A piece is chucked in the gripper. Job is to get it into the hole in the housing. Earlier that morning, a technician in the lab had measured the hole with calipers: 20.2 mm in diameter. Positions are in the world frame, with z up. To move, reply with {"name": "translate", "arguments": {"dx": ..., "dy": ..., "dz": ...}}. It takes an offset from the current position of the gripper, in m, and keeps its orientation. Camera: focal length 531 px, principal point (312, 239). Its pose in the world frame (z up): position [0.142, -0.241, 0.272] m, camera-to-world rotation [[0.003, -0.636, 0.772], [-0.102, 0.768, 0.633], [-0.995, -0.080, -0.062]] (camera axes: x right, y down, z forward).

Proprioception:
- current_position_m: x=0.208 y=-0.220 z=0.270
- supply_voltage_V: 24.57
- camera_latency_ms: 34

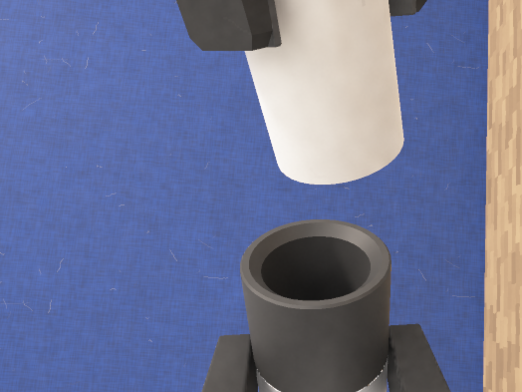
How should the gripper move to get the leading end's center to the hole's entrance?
{"name": "translate", "arguments": {"dx": 0.006, "dy": 0.026, "dz": 0.001}}
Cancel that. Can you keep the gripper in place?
{"name": "translate", "arguments": {"dx": 0.000, "dy": 0.000, "dz": 0.000}}
